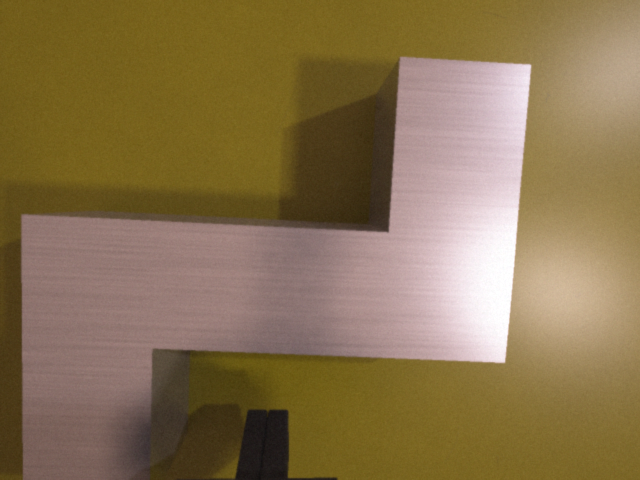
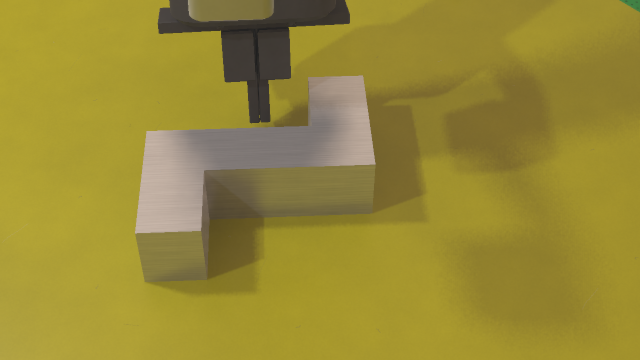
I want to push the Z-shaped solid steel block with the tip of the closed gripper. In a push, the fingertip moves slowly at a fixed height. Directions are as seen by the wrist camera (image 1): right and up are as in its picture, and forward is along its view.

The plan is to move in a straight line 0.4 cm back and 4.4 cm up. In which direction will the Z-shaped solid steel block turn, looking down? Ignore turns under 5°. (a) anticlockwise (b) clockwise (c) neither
c
